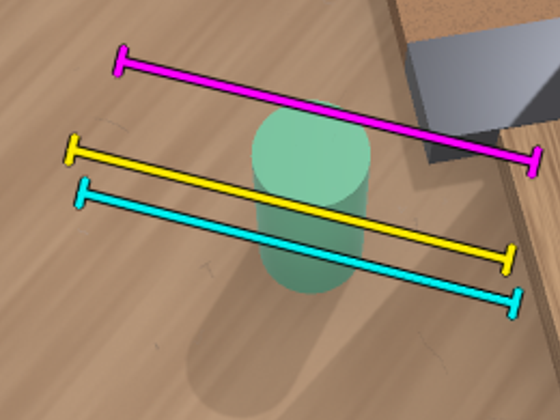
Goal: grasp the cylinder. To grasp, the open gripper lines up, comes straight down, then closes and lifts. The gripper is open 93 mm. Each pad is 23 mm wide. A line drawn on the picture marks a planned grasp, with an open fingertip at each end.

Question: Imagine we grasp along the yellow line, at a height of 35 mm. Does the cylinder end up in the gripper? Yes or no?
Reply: Yes
